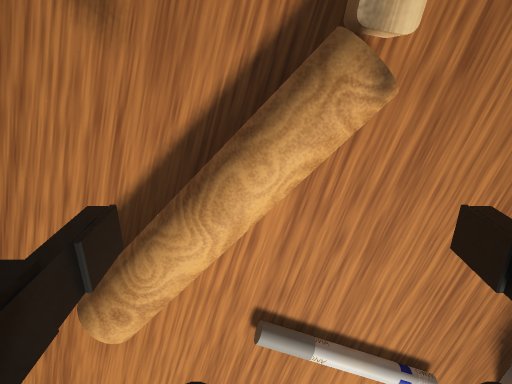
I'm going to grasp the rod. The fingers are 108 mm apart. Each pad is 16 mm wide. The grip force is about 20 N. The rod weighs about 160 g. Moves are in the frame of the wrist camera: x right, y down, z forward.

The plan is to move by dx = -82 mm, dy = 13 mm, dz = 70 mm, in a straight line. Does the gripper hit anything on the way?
Yes

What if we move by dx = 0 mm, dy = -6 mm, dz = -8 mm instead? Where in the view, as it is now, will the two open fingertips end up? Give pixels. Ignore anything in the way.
(110, 210) and (469, 210)

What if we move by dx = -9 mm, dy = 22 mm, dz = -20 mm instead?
(53, 318) and (465, 318)

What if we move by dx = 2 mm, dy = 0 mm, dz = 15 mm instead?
(144, 222) and (435, 222)
